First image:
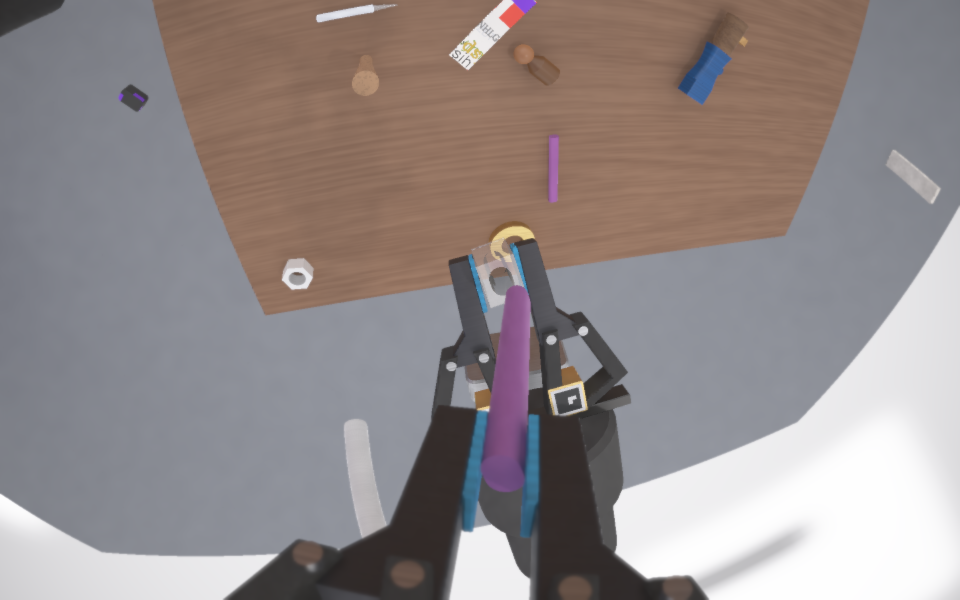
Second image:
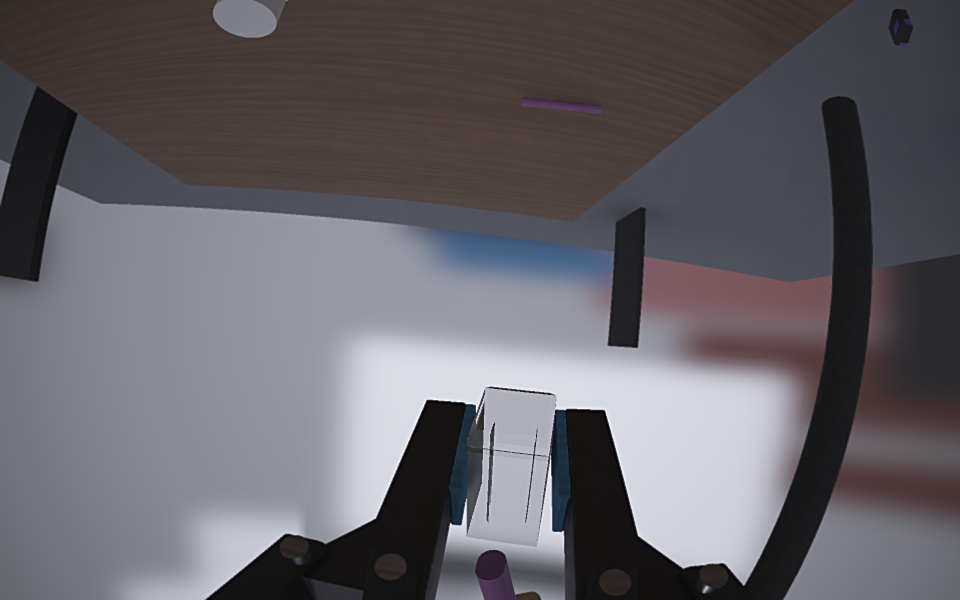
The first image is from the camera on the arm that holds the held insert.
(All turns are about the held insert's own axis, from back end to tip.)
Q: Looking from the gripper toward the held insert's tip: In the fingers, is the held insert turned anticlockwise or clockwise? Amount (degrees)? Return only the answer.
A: 22 deg anticlockwise
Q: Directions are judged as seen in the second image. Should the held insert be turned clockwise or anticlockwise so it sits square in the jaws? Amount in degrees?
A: 22 deg anticlockwise
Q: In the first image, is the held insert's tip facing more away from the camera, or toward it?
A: Away
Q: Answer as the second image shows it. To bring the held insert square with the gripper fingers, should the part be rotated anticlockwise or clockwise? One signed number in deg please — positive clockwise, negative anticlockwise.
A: -22
